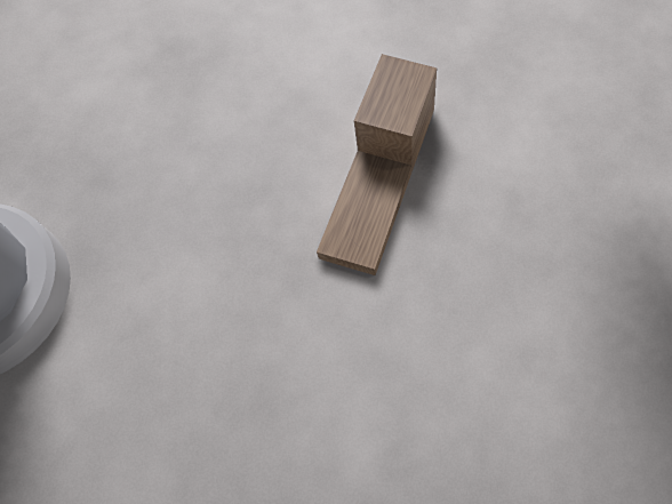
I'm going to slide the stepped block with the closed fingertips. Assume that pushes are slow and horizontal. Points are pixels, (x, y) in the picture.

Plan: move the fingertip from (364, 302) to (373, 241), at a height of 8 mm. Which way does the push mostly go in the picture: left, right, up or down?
up

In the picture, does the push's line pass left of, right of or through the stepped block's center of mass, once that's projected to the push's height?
Through it

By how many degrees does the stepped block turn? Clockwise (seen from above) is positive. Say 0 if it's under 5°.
0
